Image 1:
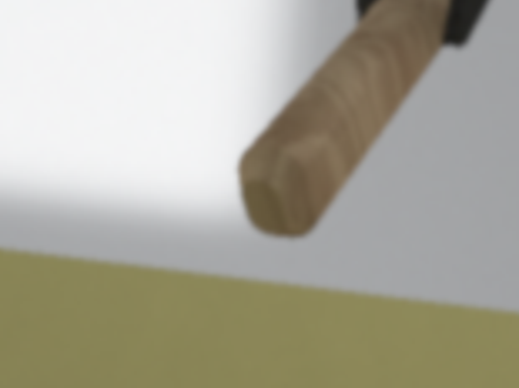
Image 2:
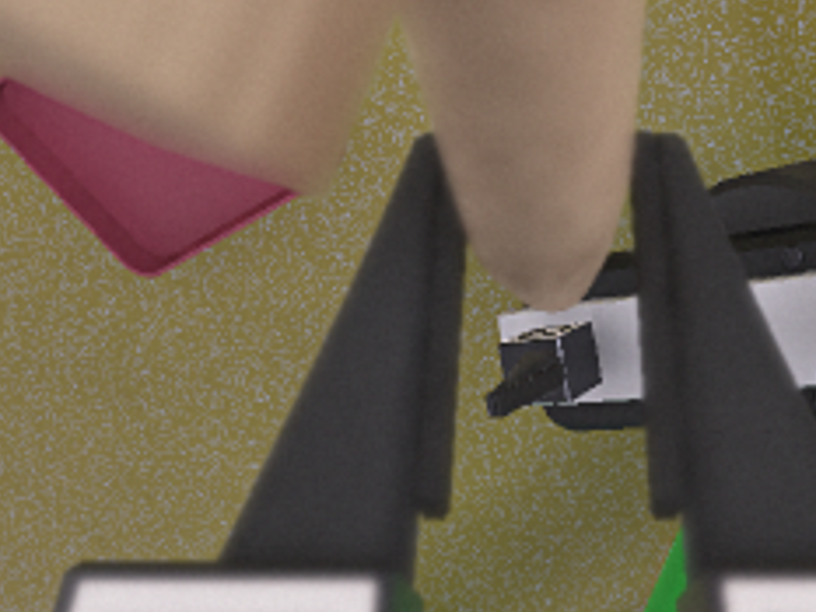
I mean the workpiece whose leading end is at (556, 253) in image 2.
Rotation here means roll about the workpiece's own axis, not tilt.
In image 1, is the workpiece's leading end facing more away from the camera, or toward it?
toward
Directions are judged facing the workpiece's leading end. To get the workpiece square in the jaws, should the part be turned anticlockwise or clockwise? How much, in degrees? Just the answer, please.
17 degrees clockwise
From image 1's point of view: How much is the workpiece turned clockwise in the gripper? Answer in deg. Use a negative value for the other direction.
-17
